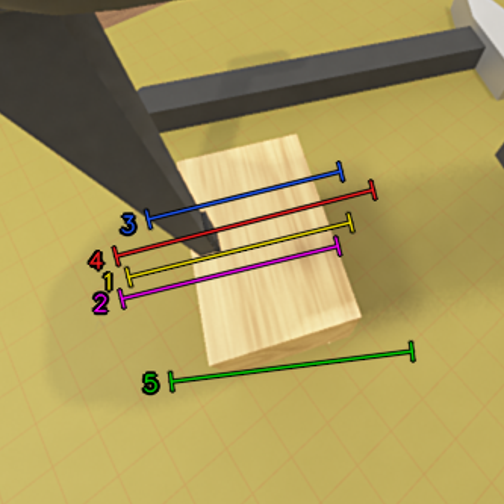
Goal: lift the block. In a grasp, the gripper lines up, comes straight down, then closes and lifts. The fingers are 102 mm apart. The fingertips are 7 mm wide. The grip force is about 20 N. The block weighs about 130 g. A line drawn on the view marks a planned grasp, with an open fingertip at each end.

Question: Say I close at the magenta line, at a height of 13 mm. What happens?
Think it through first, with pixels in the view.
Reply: Open fingertips: (121, 298) and (337, 246)
Way in: clear.
The fingers overlap it by 33 mm from their tips.
Width at the pads: 54 mm
Once gripped, the pads press on it head-on.
Weight: about 130 g
Center of mass: (265, 251), 2 mm horizontally from the middle of where it's gripped
The pads can hold that.
Answer: It's held firmly, and lifts cleanly.
